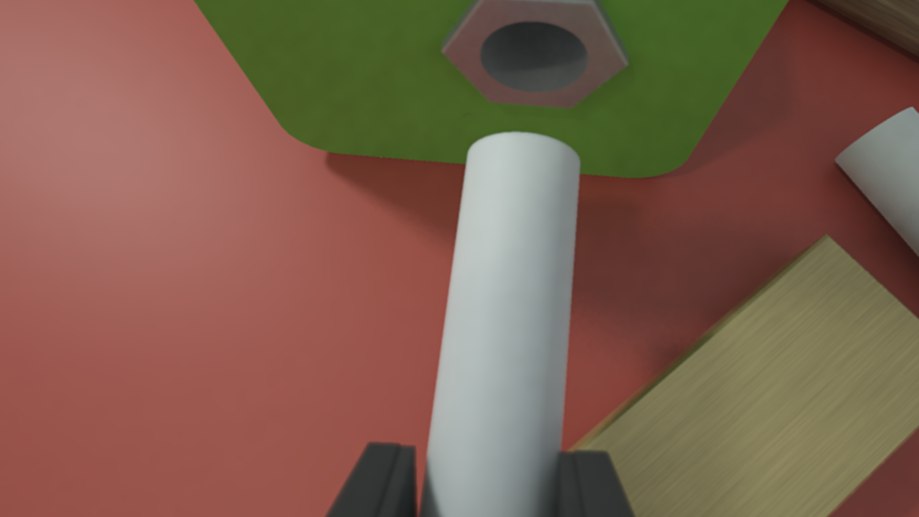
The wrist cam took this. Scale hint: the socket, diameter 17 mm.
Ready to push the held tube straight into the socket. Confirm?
Yes. It's lined up and straight, so push it straight in.

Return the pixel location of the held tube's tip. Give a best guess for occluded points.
[523, 161]

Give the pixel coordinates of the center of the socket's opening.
[533, 59]

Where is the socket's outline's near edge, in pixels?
[537, 21]

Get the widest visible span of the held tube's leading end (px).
112

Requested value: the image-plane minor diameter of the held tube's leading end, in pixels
53

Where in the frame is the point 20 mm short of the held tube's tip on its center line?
[510, 293]

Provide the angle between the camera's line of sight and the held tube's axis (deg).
62

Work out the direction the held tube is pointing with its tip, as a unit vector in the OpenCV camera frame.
[0.11, -0.94, 0.31]

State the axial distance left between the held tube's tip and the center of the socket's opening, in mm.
17.9

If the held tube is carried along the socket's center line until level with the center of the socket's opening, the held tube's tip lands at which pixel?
[533, 60]

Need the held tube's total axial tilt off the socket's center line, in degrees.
0
